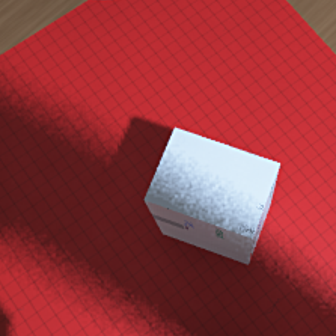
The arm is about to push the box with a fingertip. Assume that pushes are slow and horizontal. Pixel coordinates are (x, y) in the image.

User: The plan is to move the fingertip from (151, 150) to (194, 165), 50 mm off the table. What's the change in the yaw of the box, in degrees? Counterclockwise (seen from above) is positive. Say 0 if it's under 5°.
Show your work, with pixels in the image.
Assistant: In the image, it goes mostly right.
The center of mass is at (215, 202). Projected to the push's height, it's at (214, 198).
The push's line passes above the center of mass.
Pushing right, above the center of mass, turns it clockwise.
Answer: -14
